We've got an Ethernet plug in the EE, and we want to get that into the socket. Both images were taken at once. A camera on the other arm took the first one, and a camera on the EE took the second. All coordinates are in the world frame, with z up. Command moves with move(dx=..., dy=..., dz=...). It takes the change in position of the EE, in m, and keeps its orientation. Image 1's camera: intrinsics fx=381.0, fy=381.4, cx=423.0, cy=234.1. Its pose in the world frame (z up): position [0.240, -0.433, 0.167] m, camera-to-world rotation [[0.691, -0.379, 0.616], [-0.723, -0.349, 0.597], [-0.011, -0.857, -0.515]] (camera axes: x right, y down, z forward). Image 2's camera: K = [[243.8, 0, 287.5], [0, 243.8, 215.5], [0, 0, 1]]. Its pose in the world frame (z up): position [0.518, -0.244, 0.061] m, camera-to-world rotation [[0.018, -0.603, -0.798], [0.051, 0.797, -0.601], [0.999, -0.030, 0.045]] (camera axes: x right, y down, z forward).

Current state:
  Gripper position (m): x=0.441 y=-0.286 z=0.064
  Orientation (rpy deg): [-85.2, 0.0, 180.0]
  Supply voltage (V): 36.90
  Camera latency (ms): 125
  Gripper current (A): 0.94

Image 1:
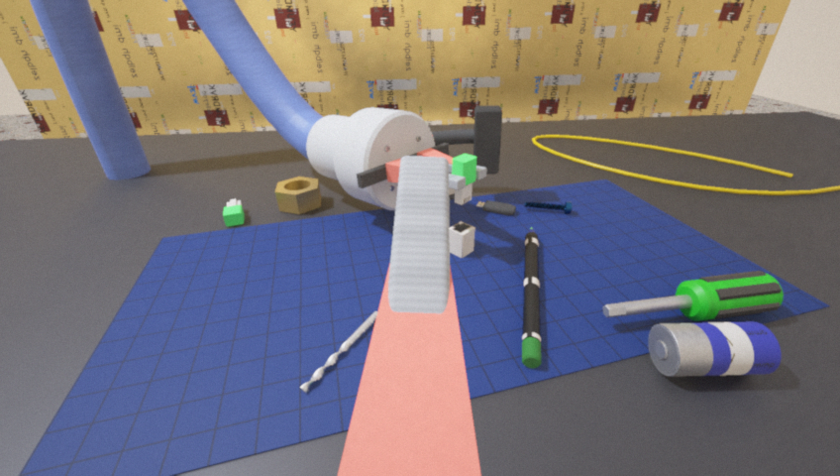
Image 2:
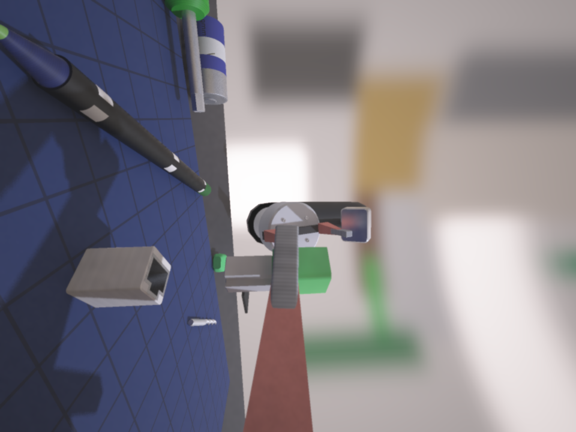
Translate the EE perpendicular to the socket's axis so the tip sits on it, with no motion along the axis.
move(dx=0.000, dy=0.000, dz=0.000)

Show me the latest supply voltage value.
36.90 V
